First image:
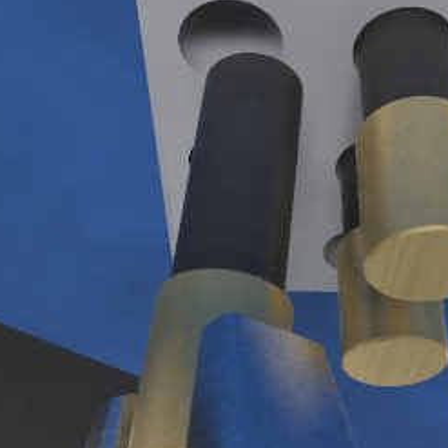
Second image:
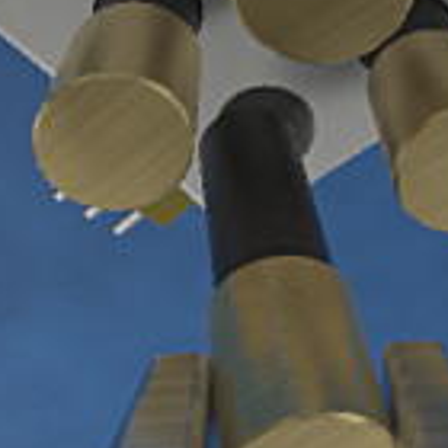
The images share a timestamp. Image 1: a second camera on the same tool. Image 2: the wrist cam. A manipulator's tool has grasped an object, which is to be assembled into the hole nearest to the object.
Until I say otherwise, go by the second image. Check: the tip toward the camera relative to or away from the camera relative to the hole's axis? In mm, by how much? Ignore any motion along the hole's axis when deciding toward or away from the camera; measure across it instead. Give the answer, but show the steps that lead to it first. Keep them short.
The second image: tip at [246, 142], hole at [265, 129]
The first image: tip at [255, 82], hole at [230, 44]
Let g be the gap along the axis, d the offset away from the second image's camera, and s the offset to the right in the second image
s ≈ -3.3 mm
In the second image it looks 2.0 mm out along the axis: 0.48 g + 0.88 d + 0.02 s = 2.0
In the first image it looks 5.5 mm out along the axis: 0.64 g - 0.43 d + 0.63 s = 5.5
Solving: g = 9.8 mm, d = -3.0 mm
Answer: 3.0 mm toward
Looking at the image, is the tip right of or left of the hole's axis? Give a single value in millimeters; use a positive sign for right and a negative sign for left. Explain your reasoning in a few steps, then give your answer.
Tip at [246, 142], hole at [265, 129]
Gap along the axis ≈ 9.8 mm
Pushed straight in, it lands at [245, 116]
Its miss has a component of 18.9 px left
Scale that way ≈ 5.77 px/mm
Offset = 18.9 / 5.77 = 3.3 mm
Answer: -3.3
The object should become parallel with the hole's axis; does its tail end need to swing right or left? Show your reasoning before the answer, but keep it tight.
Tip at [246, 142]
50 mm back along its center line: [290, 361]
If it were straight, that would be at [253, 354]
The difference has a component of 36.7 px right
At about 8.53 px/mm, that's 36.7 / 8.53 = 4.3 mm
Its tail end leans asin(4.3 / 50) = 5° that way, so its tip points left
Answer: left
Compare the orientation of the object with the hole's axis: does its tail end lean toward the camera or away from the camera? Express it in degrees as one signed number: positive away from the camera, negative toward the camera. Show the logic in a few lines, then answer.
If it were straight, the object would be seen about 29° from end-on
It's seen about 32° from end-on
Its tail end leans 32 - 29 = 3° away from the camera, so its tip points toward the camera
Answer: 3
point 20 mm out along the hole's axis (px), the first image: [226, 130]
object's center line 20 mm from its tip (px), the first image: [242, 179]
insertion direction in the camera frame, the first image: [-0.01, -0.86, 0.52]
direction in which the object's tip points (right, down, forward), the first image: [0.08, -0.87, 0.48]
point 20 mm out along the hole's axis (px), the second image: [269, 189]
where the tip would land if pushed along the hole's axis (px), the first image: [256, 41]
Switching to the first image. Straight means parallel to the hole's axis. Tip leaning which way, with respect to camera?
Toward the camera.
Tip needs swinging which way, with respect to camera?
Away from the camera.
